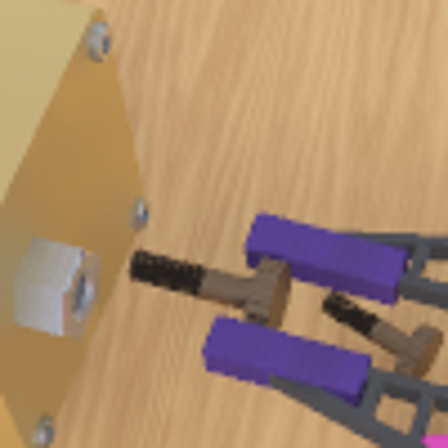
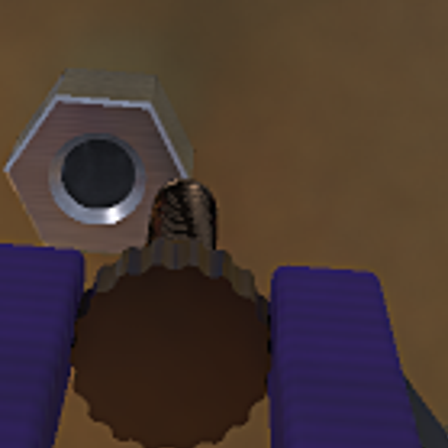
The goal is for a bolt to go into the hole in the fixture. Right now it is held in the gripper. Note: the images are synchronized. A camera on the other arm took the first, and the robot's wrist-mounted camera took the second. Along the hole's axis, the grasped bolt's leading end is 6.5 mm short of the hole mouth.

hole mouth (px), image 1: [83, 295]
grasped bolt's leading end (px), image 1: [134, 264]
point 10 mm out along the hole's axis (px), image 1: [136, 309]
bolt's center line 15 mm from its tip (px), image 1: [214, 285]
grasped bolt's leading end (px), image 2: [184, 208]
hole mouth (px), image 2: [97, 178]
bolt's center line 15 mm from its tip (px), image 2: [178, 282]
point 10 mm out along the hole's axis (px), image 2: [86, 220]
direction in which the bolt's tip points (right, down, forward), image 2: [-0.03, -0.21, 0.98]
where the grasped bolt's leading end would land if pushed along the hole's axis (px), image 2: [186, 181]
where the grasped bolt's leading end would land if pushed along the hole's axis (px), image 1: [99, 255]
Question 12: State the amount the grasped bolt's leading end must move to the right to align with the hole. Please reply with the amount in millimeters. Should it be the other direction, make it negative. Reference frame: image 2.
-8
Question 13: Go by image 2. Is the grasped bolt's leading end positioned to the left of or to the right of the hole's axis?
right
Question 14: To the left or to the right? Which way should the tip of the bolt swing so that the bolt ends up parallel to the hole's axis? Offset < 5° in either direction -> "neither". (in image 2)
neither
